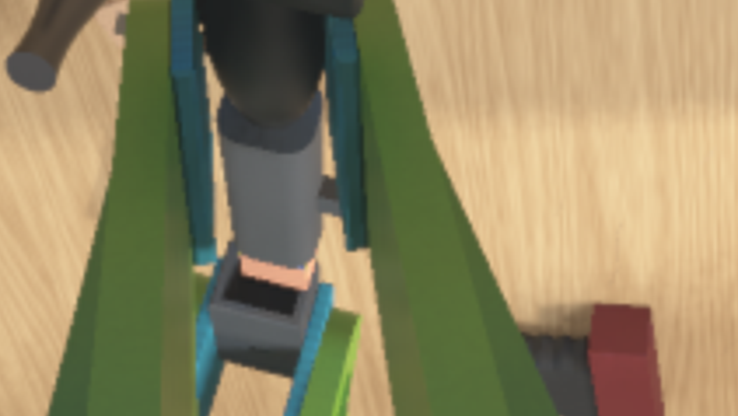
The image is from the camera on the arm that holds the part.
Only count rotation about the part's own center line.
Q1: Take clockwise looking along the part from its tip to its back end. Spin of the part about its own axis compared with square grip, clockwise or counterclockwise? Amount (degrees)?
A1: 20° counterclockwise
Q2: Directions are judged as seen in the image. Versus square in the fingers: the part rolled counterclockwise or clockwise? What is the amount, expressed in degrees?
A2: 20° clockwise
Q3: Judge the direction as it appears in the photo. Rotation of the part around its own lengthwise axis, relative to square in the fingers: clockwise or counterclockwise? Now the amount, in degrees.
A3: 20° clockwise
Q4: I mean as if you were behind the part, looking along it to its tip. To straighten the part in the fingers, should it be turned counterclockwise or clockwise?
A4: counterclockwise
